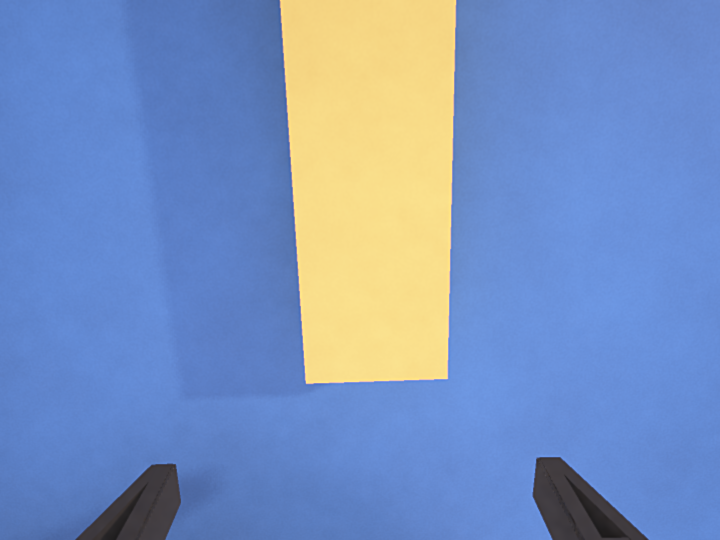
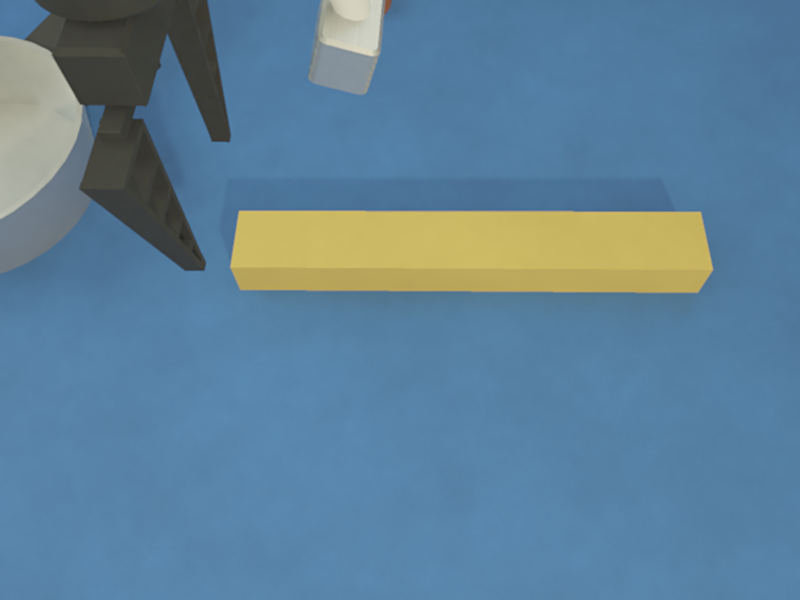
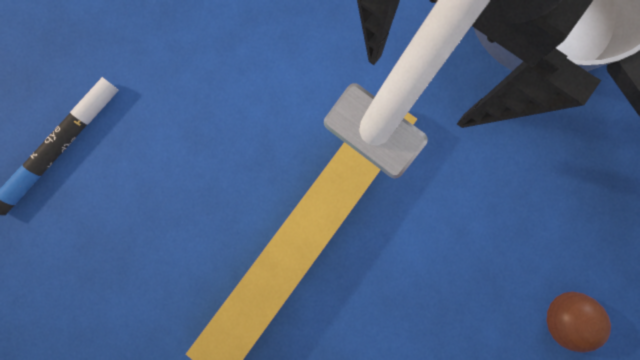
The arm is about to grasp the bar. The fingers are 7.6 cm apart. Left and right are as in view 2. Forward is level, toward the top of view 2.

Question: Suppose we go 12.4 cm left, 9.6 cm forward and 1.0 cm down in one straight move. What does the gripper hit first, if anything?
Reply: The pan
